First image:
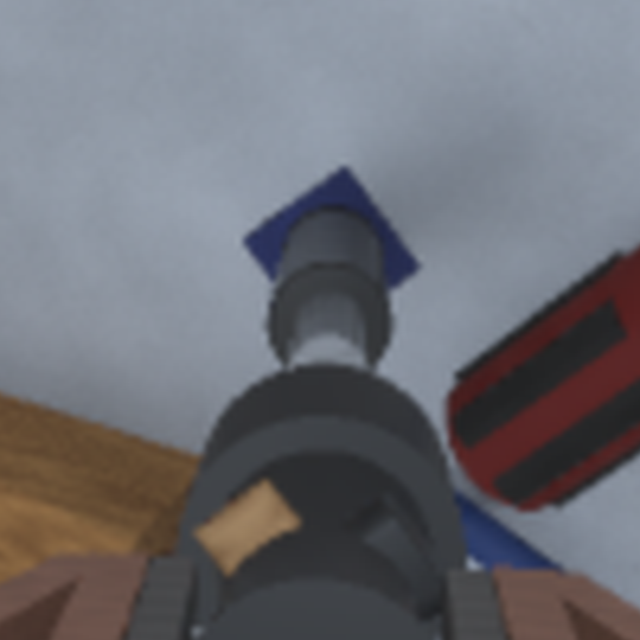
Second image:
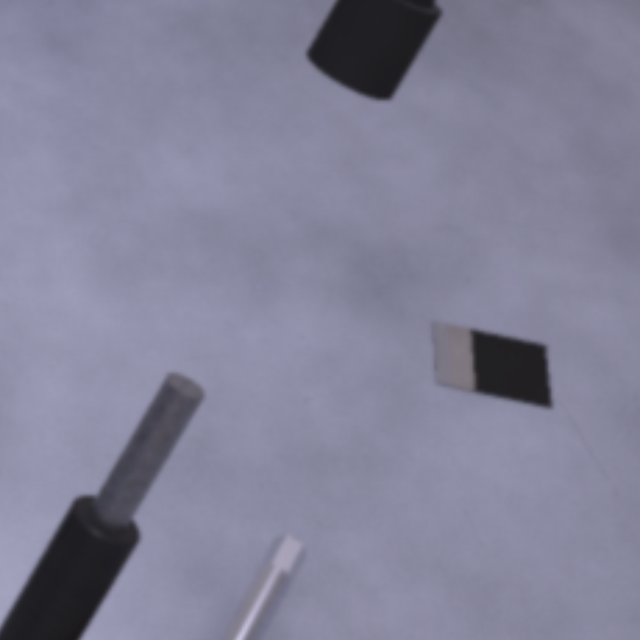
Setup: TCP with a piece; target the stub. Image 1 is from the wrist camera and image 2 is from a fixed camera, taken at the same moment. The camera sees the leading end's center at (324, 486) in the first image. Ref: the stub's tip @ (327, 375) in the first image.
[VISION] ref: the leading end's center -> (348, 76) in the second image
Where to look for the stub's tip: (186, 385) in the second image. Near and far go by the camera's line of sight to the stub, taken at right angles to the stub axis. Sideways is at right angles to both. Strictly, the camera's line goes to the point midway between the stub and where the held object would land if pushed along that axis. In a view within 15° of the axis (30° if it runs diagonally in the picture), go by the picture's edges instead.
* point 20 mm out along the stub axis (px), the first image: (326, 413)
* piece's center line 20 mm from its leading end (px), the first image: (321, 565)
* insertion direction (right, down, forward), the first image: [0.01, -0.25, 0.97]
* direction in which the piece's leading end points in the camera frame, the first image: [0.01, -0.25, 0.97]
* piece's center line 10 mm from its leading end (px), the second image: (375, 30)
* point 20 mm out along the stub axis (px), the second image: (234, 303)
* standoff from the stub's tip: 68.9 mm
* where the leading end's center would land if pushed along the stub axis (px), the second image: (175, 371)
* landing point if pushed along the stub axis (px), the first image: (330, 330)
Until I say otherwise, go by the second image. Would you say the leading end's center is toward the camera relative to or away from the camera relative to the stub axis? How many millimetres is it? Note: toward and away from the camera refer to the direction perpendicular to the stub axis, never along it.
away, 3.5 mm
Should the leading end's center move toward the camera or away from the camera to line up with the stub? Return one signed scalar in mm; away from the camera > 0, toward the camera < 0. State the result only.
-3.5
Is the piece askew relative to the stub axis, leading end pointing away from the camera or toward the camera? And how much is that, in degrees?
0°
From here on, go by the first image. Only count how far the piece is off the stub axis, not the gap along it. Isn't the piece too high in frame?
Yes
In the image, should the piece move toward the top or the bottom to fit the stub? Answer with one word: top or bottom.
bottom
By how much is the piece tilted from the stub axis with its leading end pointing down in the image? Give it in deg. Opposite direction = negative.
0
